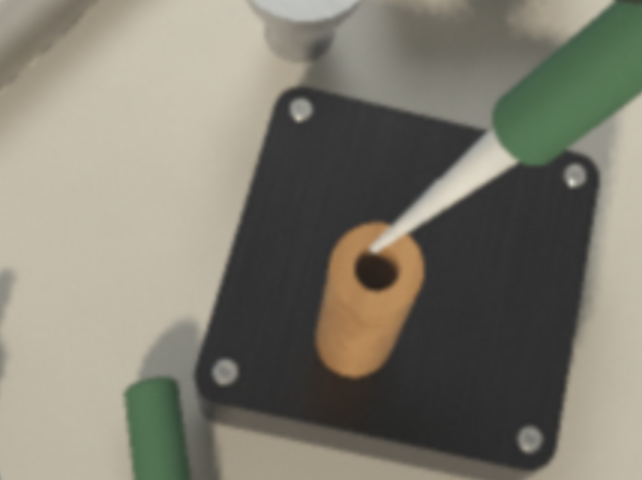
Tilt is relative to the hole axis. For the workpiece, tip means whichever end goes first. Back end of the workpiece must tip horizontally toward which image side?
Left
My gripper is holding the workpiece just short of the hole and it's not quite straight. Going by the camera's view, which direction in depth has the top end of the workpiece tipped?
Away from the camera
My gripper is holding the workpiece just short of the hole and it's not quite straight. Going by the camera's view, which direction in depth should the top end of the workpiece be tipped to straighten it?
Toward the camera
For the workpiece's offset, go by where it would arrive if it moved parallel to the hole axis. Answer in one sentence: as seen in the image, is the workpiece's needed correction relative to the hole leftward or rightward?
Its needed correction is rightward.
